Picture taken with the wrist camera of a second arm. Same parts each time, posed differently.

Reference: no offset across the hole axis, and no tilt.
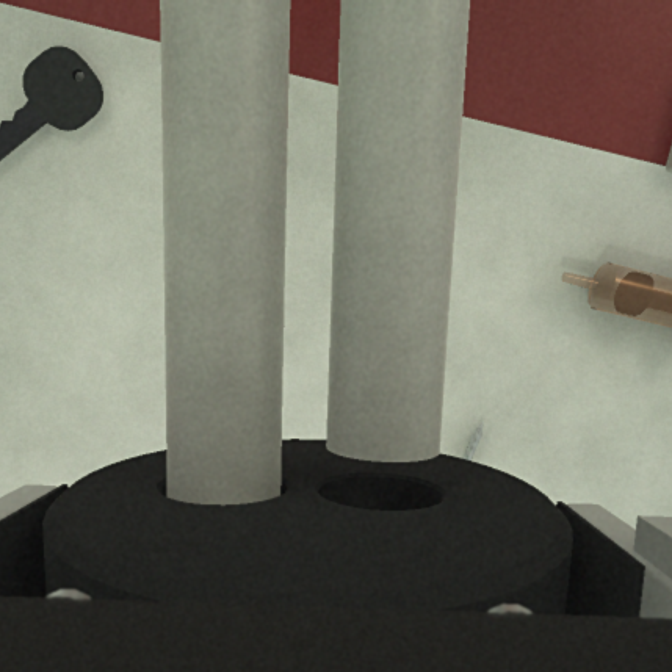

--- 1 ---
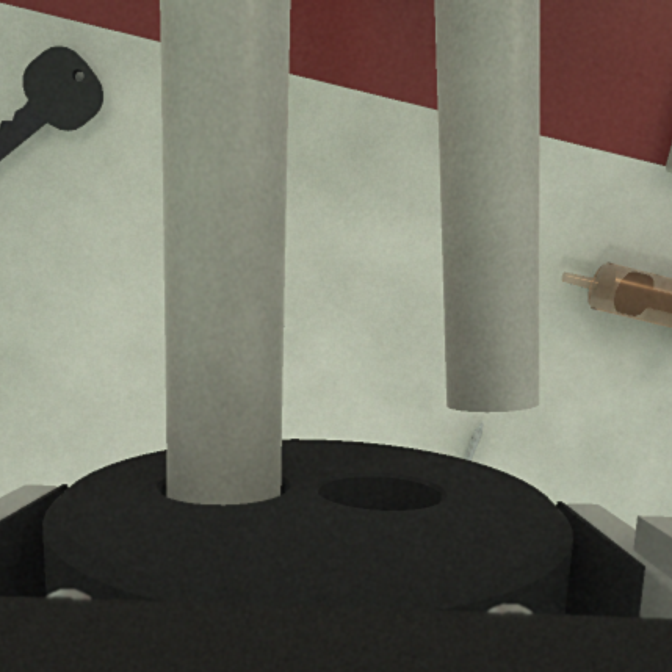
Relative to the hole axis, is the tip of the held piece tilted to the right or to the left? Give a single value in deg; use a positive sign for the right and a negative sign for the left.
5

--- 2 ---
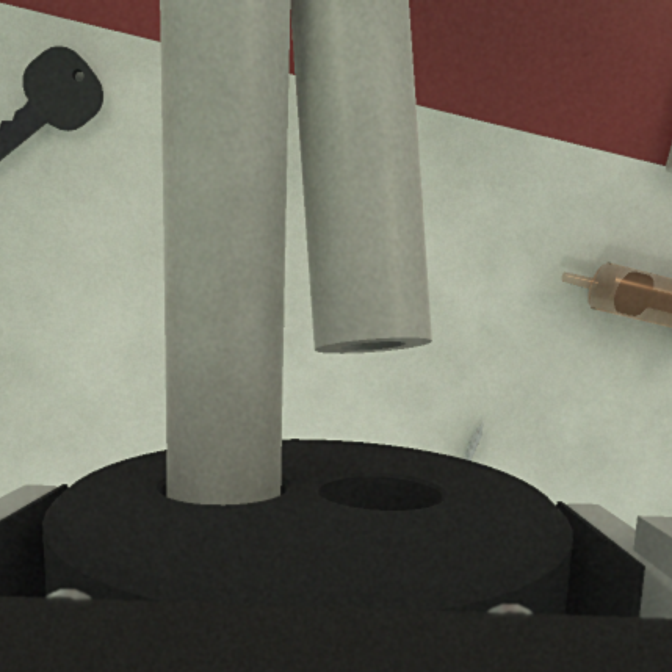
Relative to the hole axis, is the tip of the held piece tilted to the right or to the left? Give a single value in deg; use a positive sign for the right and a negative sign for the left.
7

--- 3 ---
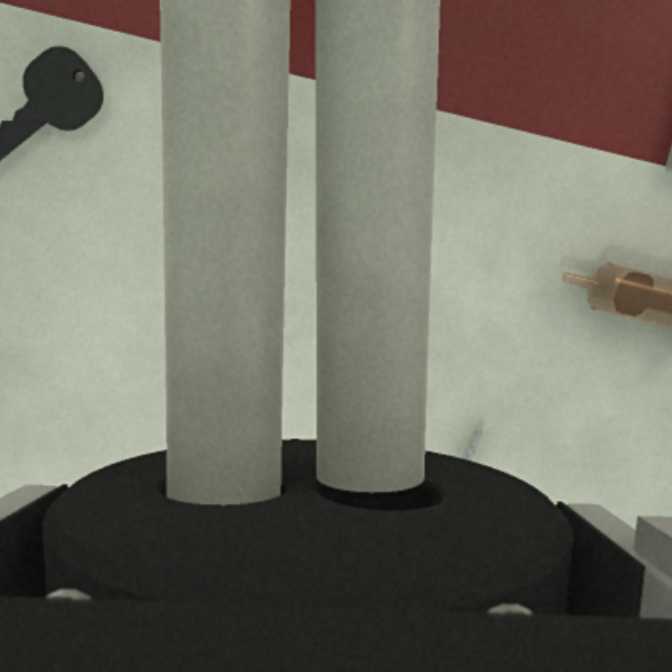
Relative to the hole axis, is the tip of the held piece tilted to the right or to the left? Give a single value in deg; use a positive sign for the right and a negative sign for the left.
2

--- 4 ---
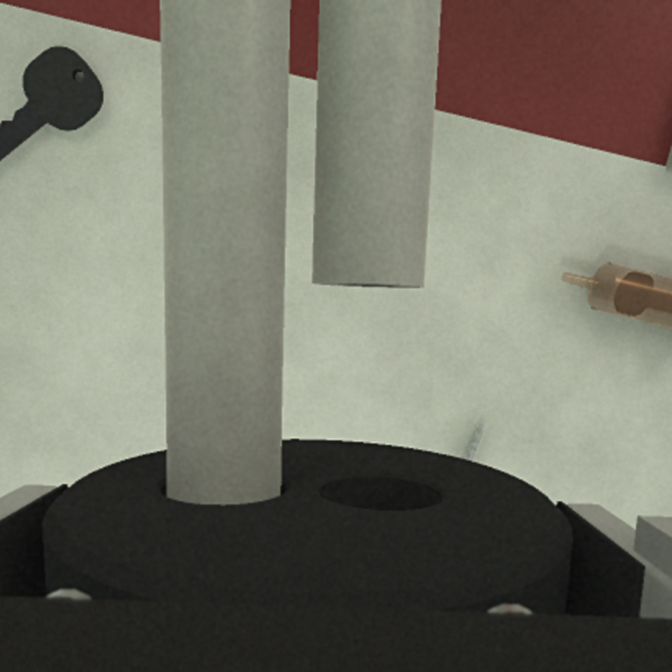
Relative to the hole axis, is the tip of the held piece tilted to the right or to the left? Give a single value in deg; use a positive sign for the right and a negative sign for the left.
0

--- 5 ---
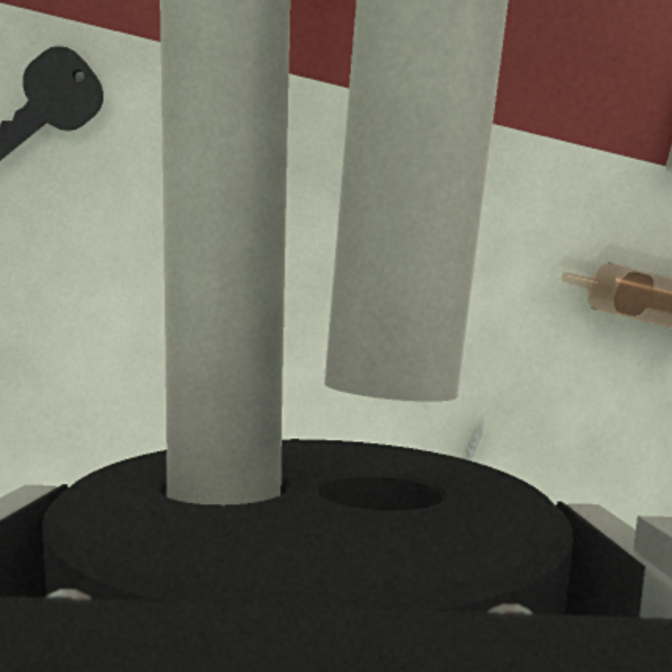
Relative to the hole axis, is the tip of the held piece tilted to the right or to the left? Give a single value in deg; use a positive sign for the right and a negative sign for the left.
-3

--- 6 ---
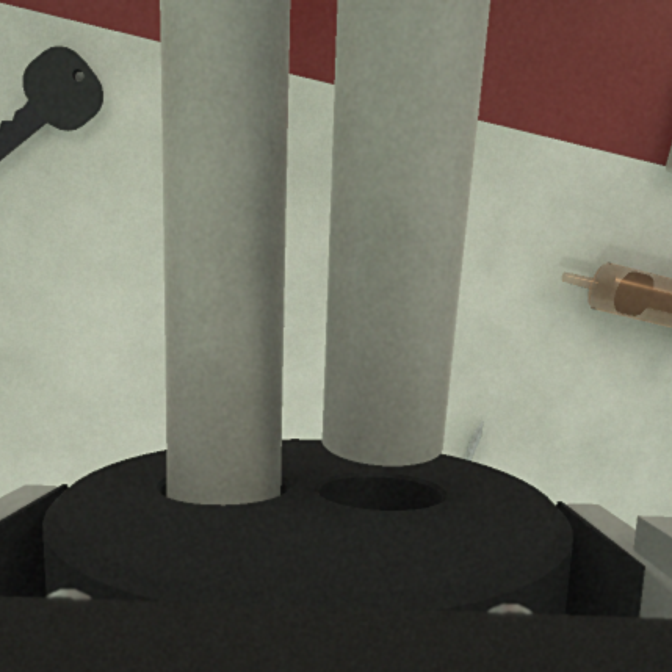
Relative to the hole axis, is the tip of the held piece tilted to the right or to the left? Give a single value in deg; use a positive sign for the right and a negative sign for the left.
-1

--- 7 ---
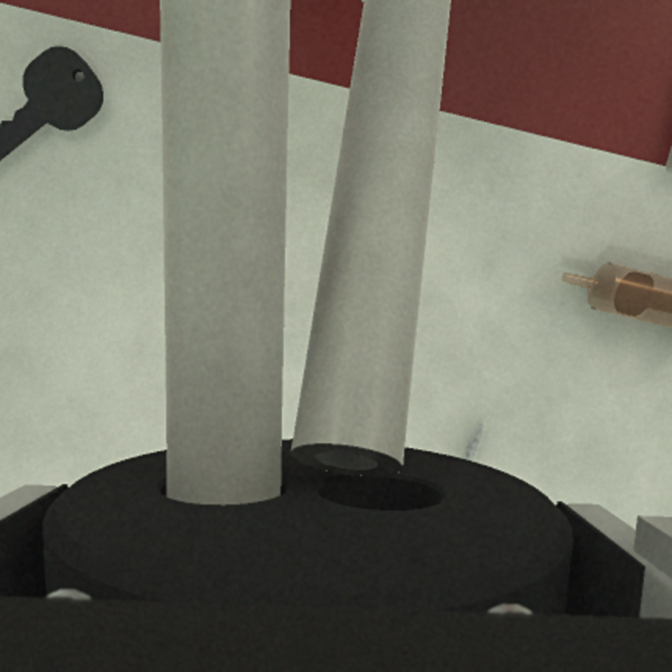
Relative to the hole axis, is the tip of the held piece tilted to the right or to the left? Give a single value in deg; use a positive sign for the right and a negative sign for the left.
-4
